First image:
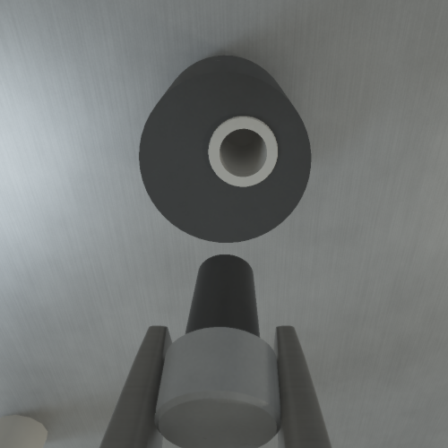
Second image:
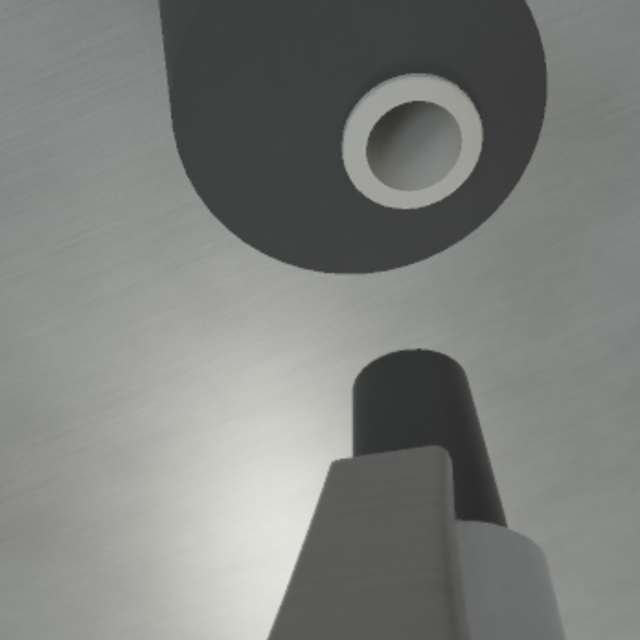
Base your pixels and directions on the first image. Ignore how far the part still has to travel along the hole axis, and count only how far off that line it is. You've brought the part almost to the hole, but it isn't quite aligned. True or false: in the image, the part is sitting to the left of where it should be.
True

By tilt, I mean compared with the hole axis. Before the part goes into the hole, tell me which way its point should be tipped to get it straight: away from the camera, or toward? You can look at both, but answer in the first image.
Away

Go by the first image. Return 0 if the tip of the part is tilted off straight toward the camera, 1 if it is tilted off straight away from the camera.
0

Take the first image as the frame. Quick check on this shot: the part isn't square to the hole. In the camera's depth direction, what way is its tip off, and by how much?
Toward the camera, 8°

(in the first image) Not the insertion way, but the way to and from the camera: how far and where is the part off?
15.4 mm too far from the camera

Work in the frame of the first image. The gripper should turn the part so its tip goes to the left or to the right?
So the tip goes to the left.

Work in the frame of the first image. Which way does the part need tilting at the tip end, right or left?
Left
